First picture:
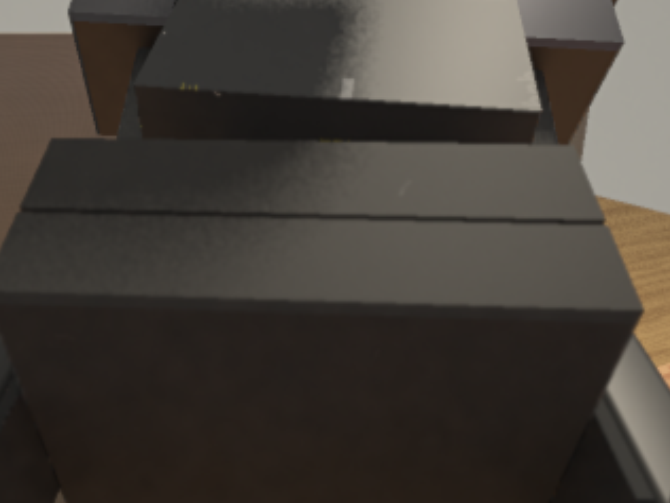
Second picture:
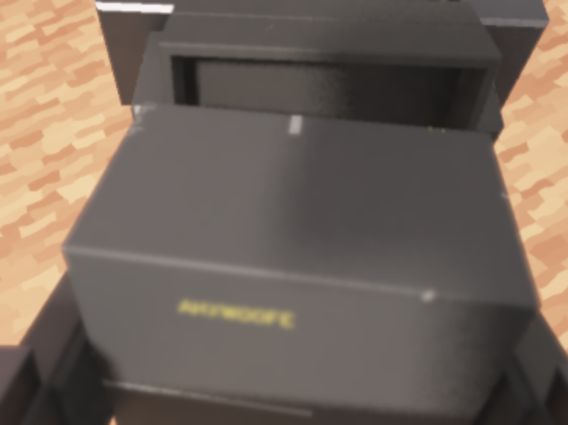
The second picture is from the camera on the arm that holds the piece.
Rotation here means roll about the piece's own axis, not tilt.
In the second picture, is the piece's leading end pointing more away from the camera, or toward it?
Away
